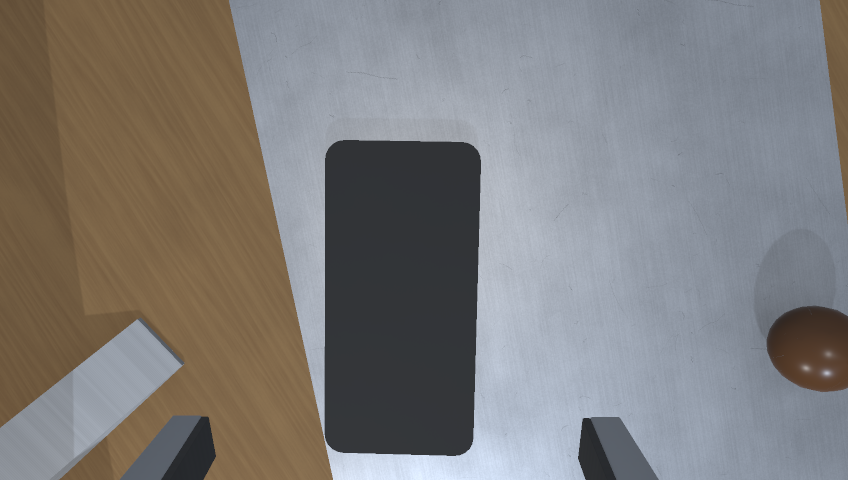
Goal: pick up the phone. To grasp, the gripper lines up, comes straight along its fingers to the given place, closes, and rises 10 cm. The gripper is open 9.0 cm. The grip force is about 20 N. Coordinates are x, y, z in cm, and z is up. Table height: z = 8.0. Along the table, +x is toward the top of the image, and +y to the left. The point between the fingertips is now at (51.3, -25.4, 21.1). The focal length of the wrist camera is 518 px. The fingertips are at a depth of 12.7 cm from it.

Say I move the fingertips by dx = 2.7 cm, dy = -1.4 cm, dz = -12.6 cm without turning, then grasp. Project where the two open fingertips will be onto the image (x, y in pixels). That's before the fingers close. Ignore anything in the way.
(351, 262) and (538, 261)

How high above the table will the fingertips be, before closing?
0.5 cm

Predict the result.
A finger hits the phone on the way in.

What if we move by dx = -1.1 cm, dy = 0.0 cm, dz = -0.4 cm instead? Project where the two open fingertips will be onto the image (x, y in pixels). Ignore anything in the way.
(221, 469) and (574, 471)

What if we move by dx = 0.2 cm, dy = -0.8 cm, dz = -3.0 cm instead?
(280, 384) and (577, 385)
